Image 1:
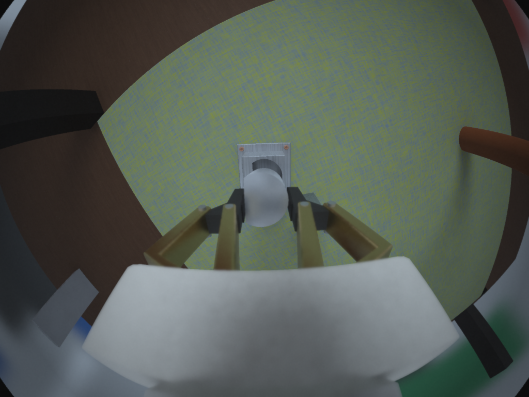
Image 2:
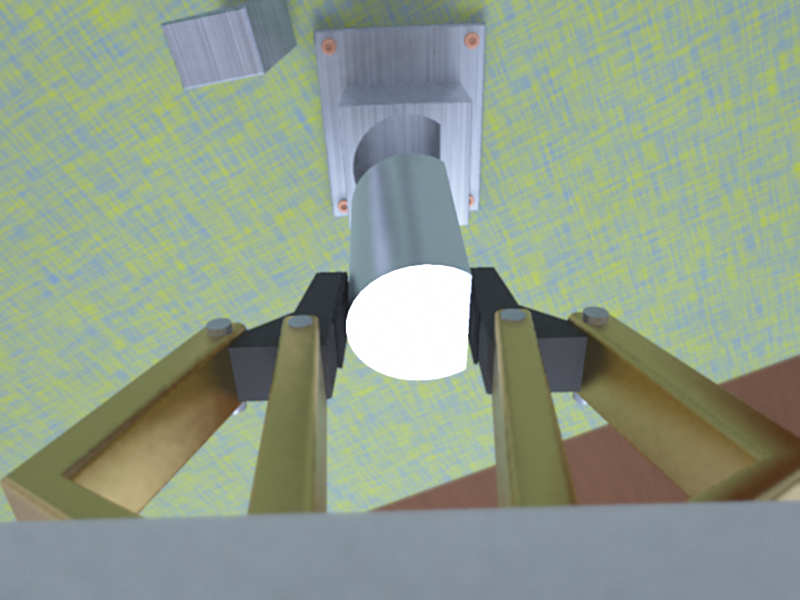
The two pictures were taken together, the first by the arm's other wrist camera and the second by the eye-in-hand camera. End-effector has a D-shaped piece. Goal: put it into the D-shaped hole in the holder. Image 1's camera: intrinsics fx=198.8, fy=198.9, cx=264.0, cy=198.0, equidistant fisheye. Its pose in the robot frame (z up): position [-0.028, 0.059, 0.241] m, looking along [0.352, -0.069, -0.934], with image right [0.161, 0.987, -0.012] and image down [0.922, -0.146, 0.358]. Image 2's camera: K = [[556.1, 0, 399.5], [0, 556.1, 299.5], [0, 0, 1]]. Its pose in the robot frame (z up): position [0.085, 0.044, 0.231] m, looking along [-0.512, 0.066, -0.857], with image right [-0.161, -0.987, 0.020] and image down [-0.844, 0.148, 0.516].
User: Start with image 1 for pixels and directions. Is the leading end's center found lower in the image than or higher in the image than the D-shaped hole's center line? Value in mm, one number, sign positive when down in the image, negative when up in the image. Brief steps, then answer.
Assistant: Leading end at x=263, y=187, D-shaped hole at x=264, y=176
Gap along the axis ≈ 36.1 mm
Pushed straight in, it lands at x=264, y=177
Its miss has a component of 0.1 px down in the image
Scale that way ≈ 0.93 px/mm
Offset = 0.1 / 0.93 = 0.1 mm
So: 0.1
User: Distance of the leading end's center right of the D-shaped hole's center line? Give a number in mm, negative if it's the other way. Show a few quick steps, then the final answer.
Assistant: Leading end at x=263, y=187, D-shaped hole at x=264, y=176
Gap along the axis ≈ 36.1 mm
Pushed straight in, it lands at x=264, y=177
Its miss has a component of 0.3 px right
Scale that way ≈ 0.97 px/mm
Offset = 0.3 / 0.97 = 0.3 mm
So: 0.3
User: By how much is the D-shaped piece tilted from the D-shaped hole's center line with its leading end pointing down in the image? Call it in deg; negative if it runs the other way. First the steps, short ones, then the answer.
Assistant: Leading end at x=263, y=187
50 mm back along its center line: x=260, y=200
If it were straight, that would be at x=262, y=212
The difference has a component of 11.7 px up in the image
At about 1.48 px/mm, that's 11.7 / 1.48 = 7.9 mm
Its rear end leans asin(7.9 / 50) = 9° that way, so its leading end points down in the image
So: 9
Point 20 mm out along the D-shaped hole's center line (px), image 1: x=263, y=182
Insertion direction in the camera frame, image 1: [0.01, -0.36, 0.93]
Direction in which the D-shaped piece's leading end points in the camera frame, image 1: [0.04, -0.20, 0.98]
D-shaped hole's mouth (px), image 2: x=407, y=169
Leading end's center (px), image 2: x=410, y=208
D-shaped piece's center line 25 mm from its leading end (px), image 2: x=415, y=258
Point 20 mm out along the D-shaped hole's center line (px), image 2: x=409, y=189
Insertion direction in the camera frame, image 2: [-0.02, -0.52, 0.86]
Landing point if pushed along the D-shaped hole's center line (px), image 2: x=406, y=169
